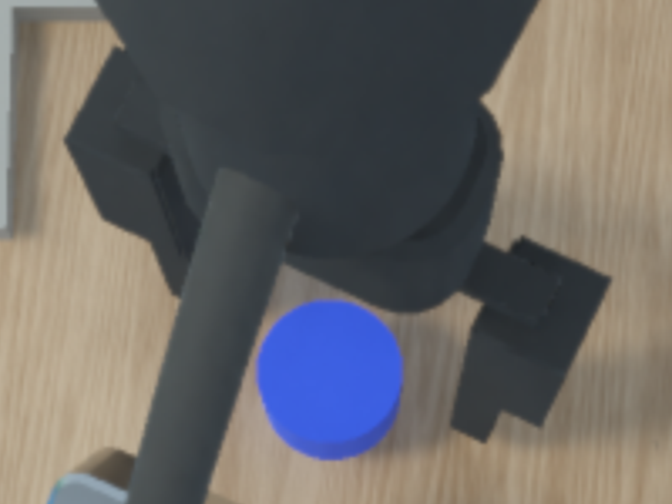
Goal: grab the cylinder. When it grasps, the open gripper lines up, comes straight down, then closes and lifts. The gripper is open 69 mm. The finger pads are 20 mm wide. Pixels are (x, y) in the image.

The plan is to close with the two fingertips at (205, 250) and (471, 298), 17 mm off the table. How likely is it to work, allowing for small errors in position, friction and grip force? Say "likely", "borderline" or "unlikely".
unlikely
